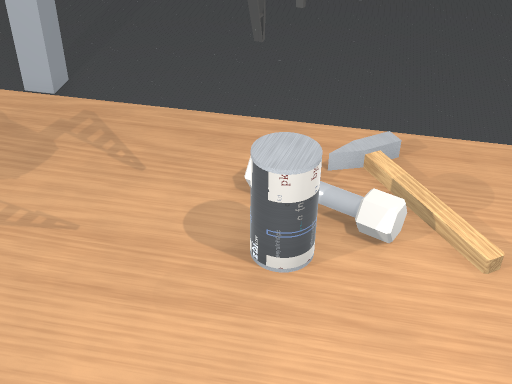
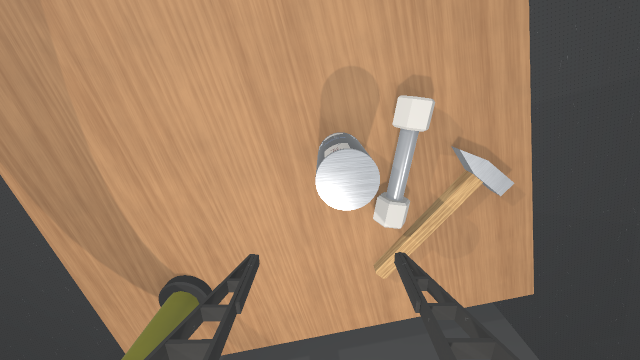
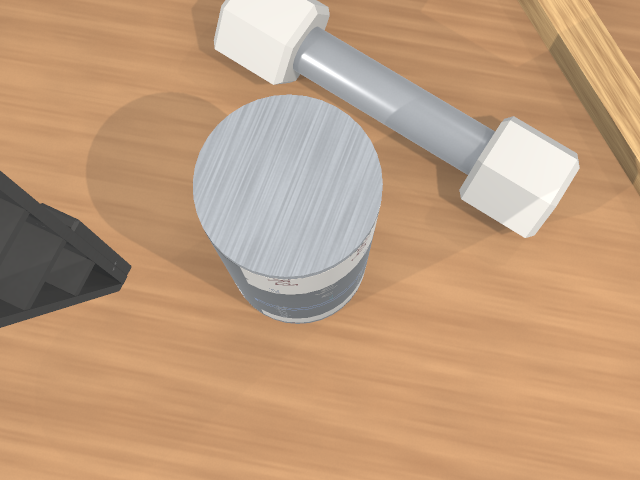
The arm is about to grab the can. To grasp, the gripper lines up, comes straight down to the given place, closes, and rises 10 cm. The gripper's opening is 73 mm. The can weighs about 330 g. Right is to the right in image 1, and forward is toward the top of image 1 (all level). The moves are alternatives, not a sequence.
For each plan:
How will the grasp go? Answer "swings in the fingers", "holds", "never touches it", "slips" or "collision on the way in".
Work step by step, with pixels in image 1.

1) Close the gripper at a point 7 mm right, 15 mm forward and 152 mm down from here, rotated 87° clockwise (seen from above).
Open fingertips: (247, 165) and (320, 183)
Their height above the table: 99 mm
Way in: clear.
The fingers overlap it by 23 mm from their tips.
Width at the pads: 65 mm
Once gripped, the pads press on it about 5° from head-on.
Weight: about 330 g
Center of mass: (284, 203), 6 mm horizontally from the middle of where it's gripped
The pads can hold that.
Answer: holds

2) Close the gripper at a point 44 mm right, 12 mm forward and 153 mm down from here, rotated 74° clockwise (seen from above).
Open fingertips: (283, 173) and (362, 181)
Their height above the table: 98 mm
Way in: a finger hits the can at (284, 153).
Answer: collision on the way in

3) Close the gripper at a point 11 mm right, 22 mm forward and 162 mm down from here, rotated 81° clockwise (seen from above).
Open fingertips: (249, 171) and (324, 185)
Their height above the table: 90 mm
Way in: clear.
The fingers overlap it by 32 mm from their tips.
Width at the pads: 65 mm
Once gripped, the pads press on it head-on.
Weight: about 330 g
Center of mass: (284, 203), 2 mm horizontally from the middle of where it's gripped
The pads can hold that.
Answer: holds

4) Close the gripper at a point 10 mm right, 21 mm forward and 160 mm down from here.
Open fingertips: (269, 197) and (300, 158)
Their height above the table: 91 mm
Way in: clear.
The fingers overlap it by 31 mm from their tips.
Width at the pads: 65 mm
Once gripped, the pads press on it head-on.
Weight: about 330 g
Center of mass: (284, 203), 0 mm horizontally from the middle of where it's gripped
The pads can hold that.
Answer: holds

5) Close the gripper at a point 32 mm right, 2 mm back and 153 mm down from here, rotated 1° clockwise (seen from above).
Open fingertips: (294, 207) and (324, 166)
Their height above the table: 98 mm
Way in: clear.
The fingers overlap it by 24 mm from their tips.
They meet a corner or a slope.
That's too steep for friction to hold.
Answer: slips

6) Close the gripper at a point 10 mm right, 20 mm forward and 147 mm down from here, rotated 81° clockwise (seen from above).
Open fingertips: (248, 160) and (323, 173)
Their height above the table: 104 mm
Way in: clear.
The fingers overlap it by 18 mm from their tips.
Width at the pads: 65 mm
Once gripped, the pads press on it head-on.
Weight: about 330 g
Center of mass: (284, 203), 2 mm horizontally from the middle of where it's gripped
The pads can hold that.
Answer: holds
